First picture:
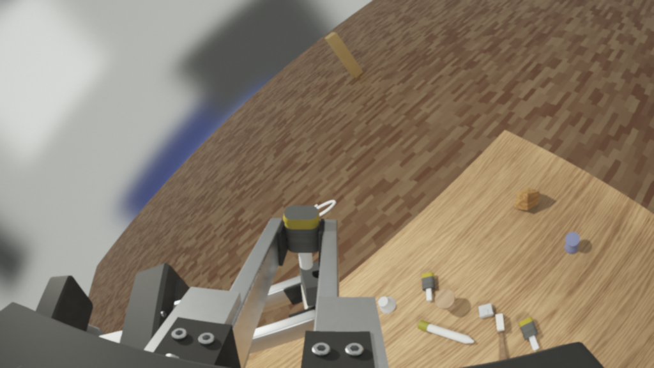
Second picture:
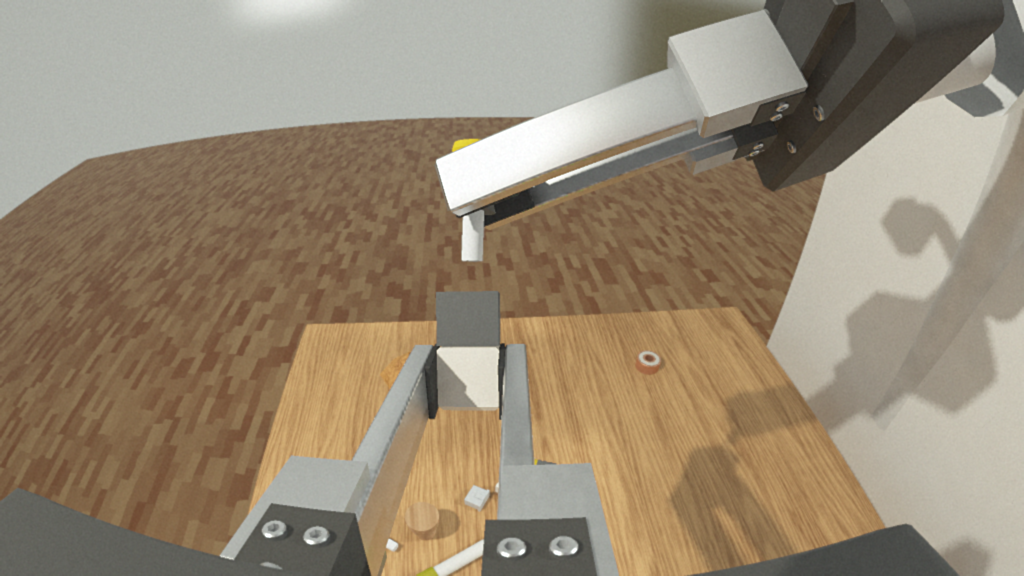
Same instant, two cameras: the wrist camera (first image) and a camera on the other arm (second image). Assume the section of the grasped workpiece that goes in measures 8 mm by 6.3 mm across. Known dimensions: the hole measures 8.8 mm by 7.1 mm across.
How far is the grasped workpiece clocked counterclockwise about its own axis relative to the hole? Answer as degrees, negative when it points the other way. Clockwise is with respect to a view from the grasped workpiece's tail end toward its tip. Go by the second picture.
-16
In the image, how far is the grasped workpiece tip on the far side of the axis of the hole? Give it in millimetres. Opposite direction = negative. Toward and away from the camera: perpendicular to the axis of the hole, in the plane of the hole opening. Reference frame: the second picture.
-8.1
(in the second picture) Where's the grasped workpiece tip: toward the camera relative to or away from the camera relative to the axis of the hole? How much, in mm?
Toward, 8.1 mm
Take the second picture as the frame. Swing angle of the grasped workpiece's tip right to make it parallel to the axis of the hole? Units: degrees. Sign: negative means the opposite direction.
2
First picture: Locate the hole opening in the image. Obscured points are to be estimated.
[318, 273]
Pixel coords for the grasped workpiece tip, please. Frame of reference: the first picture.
[306, 265]
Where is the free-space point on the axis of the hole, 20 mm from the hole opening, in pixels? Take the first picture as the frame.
[318, 251]
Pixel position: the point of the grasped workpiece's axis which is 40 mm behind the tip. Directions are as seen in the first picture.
[301, 215]
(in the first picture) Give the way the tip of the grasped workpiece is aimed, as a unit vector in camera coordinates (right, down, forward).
[0.02, 0.84, 0.54]
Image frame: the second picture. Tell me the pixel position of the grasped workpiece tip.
[471, 261]
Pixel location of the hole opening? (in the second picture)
[469, 292]
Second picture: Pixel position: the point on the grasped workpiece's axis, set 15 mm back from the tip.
[472, 219]
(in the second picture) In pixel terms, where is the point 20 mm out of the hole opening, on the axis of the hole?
[469, 239]
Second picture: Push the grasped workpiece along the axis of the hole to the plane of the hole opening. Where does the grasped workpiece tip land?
[471, 291]
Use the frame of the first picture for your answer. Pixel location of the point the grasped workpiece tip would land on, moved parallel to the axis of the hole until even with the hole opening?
[307, 276]
